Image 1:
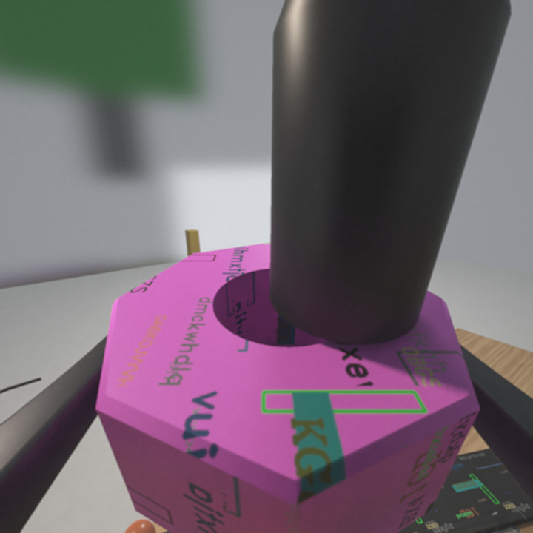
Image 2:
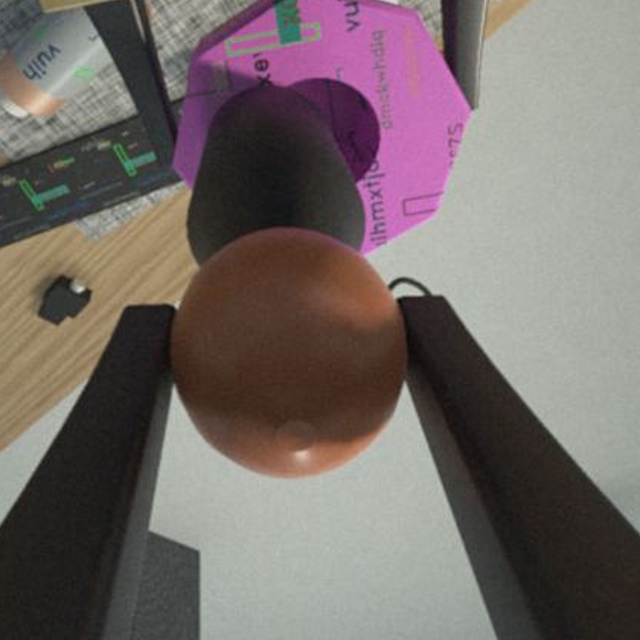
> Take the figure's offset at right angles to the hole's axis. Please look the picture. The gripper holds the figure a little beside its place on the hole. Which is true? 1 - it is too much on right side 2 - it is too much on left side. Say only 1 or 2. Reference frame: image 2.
2

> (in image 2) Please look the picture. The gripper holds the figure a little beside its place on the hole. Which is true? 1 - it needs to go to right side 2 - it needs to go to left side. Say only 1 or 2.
1
